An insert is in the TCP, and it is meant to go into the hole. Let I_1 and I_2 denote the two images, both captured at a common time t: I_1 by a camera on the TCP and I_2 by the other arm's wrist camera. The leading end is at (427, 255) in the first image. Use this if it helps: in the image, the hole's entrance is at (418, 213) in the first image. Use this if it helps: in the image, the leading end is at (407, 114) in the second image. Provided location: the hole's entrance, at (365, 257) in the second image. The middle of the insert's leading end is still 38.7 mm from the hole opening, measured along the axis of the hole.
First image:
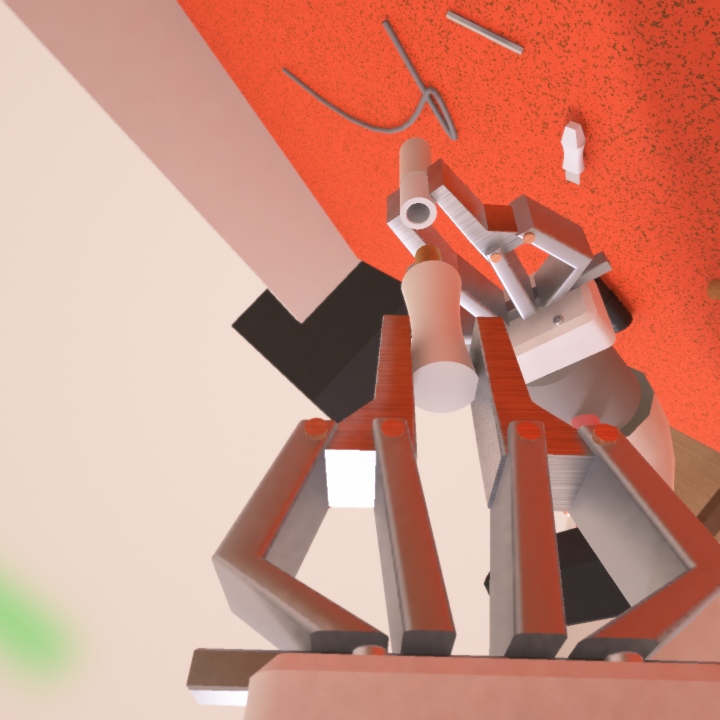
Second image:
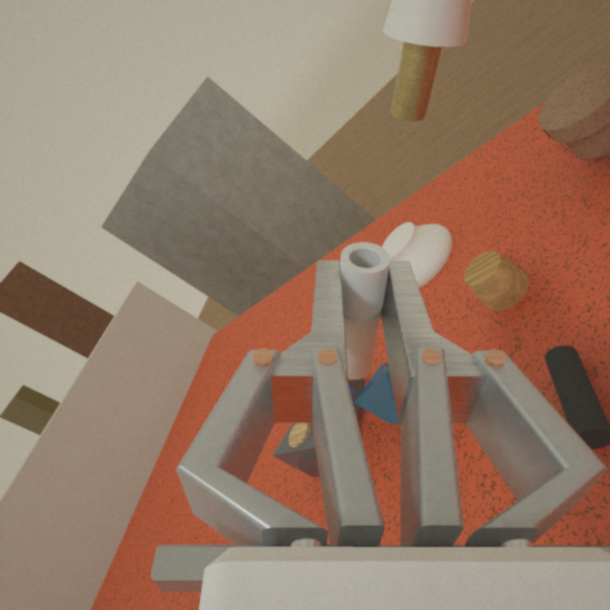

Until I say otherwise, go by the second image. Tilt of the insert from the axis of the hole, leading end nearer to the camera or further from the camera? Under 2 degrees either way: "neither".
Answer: nearer

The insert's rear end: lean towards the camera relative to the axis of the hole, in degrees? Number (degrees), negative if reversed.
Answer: -3.4

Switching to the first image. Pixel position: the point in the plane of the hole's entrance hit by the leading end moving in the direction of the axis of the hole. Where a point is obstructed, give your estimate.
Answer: (424, 192)

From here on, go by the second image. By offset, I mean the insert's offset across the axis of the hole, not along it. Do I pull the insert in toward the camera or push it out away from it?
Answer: Pull it in toward the camera, 7.3 mm.

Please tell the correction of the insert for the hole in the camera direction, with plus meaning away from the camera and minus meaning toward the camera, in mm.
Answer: -7.3 mm

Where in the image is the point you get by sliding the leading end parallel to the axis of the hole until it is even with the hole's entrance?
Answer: (387, 244)

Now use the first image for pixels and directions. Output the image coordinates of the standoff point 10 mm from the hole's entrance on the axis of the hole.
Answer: (418, 228)

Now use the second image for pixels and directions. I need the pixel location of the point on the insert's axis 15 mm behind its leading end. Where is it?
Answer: (422, 45)

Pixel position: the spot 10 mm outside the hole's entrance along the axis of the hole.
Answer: (368, 228)

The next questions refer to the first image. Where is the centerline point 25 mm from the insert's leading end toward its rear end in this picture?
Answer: (433, 301)

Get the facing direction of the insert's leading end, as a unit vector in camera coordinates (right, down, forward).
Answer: [0.02, -0.67, 0.74]

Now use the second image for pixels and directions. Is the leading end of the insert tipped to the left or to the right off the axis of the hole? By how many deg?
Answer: left, 3.1 degrees

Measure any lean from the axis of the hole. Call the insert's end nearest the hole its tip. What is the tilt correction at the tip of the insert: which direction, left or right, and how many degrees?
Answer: Right, 3.1°
